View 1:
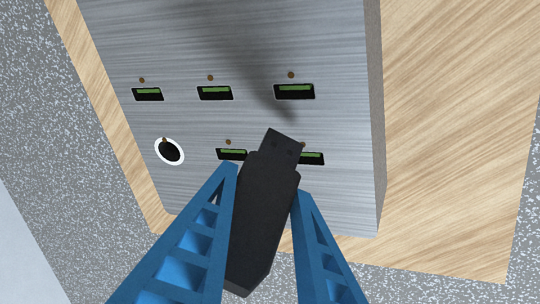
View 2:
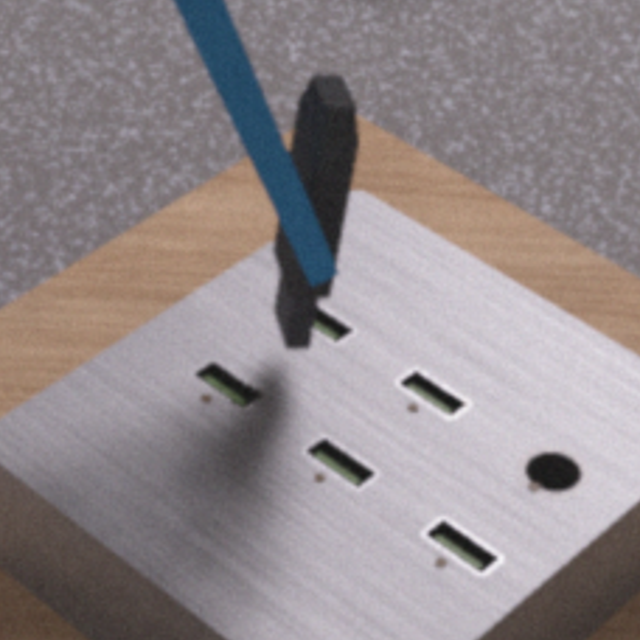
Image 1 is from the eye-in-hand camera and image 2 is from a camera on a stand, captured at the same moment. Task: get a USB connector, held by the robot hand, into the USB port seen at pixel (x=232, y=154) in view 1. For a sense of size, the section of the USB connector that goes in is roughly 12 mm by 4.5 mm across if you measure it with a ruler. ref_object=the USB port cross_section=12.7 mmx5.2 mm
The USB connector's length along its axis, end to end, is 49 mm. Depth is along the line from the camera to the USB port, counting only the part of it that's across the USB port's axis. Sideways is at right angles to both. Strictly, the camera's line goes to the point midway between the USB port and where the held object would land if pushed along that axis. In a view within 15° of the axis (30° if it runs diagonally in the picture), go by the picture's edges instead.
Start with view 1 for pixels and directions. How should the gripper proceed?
Tilt the USB connector's rear end 7° to the left and 8° toward the viewer, pivoting on its tip. Turn it 36° anticlockwise, as seen from its rear end. Move the USB connector 11.7 mm to the left and 24.1 mm away from the viewer. Then push it straight in.
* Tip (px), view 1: (284, 139)
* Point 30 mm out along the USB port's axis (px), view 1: (191, 210)
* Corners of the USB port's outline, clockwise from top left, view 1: (214, 147), (246, 149), (249, 161), (218, 159)
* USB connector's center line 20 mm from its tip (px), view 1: (264, 189)
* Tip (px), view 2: (291, 330)
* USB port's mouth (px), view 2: (433, 393)
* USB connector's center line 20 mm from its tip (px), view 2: (307, 236)
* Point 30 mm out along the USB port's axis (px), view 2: (445, 265)
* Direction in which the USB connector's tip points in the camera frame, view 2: [-0.14, 0.85, 0.50]
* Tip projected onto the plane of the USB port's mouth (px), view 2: (290, 358)
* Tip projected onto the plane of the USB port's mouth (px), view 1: (291, 128)
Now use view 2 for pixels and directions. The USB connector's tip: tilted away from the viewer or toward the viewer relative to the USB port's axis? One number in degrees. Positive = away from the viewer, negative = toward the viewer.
-8
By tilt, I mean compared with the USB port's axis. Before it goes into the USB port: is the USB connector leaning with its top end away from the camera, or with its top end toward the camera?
away
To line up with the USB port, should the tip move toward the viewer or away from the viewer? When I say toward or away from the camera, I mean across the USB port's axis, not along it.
Toward
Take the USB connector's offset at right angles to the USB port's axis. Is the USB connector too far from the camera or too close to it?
Too far from the camera, by 6.5 mm.
